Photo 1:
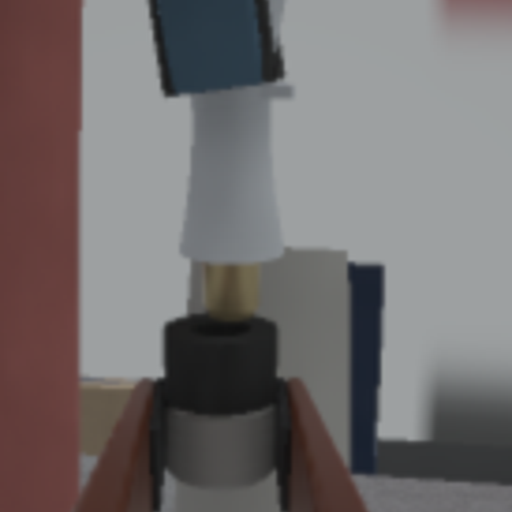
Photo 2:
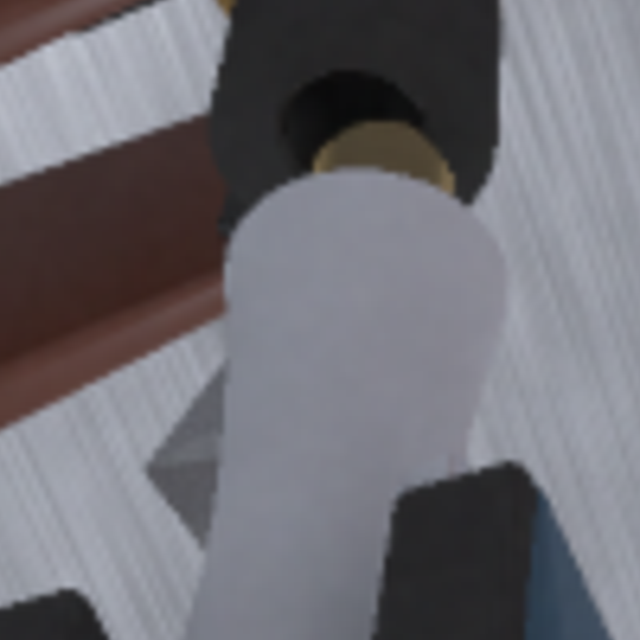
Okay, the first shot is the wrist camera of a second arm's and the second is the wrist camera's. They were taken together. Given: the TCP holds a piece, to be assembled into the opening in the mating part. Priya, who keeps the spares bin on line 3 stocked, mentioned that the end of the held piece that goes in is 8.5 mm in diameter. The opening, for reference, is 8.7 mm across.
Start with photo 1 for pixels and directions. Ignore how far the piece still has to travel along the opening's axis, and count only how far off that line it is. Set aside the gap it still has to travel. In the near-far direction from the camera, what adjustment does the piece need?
Move it nearer the camera.
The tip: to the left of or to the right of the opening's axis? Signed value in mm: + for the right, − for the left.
+2
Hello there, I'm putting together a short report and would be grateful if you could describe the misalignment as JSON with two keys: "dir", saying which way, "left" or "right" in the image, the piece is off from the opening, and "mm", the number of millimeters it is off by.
{"dir": "right", "mm": 2}
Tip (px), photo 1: (232, 314)
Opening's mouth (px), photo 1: (220, 327)
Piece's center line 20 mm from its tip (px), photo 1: (231, 186)
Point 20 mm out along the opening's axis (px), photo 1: (220, 198)
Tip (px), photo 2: (384, 165)
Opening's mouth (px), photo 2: (352, 134)
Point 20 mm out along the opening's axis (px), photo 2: (321, 378)
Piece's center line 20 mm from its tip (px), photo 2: (347, 418)
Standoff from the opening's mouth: 2 mm
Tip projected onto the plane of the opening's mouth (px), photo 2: (386, 147)
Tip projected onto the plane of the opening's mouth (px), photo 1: (232, 325)
